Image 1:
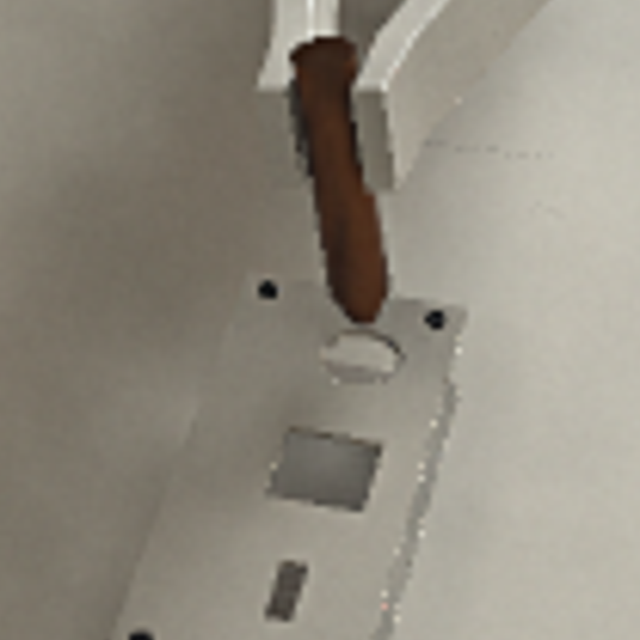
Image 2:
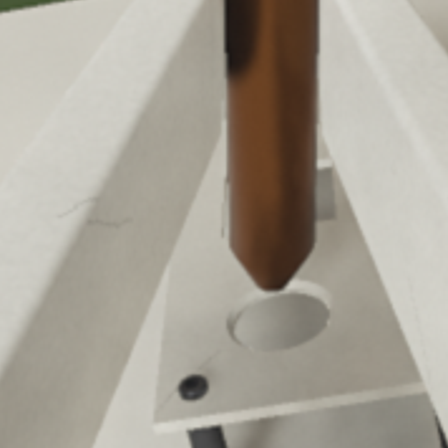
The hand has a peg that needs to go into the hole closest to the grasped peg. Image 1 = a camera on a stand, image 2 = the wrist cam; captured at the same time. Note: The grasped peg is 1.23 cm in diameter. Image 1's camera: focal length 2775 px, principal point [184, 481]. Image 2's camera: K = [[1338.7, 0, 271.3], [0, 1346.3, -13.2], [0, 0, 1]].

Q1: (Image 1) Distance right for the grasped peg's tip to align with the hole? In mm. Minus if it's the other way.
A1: -0.3
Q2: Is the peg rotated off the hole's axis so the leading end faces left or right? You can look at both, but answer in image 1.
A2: Right
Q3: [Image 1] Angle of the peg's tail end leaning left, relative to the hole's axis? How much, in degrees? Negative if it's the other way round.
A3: 10
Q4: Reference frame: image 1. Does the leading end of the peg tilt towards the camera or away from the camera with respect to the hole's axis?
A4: Towards
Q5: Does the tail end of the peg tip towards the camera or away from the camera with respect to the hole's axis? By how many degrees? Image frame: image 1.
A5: 7° away
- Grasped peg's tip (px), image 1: [364, 319]
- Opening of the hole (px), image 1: [361, 356]
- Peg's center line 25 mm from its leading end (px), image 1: [348, 215]
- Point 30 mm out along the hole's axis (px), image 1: [366, 245]
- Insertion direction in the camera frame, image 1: [0.01, 0.68, 0.73]
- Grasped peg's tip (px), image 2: [271, 281]
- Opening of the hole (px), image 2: [280, 314]
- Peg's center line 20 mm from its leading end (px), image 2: [271, 167]
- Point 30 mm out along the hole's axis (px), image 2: [240, 140]
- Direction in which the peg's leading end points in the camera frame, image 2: [0.00, 0.87, 0.48]
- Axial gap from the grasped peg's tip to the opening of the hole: 7.9 mm
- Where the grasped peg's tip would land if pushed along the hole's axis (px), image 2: [282, 325]
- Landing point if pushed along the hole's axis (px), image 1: [363, 347]
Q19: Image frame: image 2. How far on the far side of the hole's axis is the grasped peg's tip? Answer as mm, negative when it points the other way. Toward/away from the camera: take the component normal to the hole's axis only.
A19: -2.6
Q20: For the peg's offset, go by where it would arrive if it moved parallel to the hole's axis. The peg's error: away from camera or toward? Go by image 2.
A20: Toward the camera.
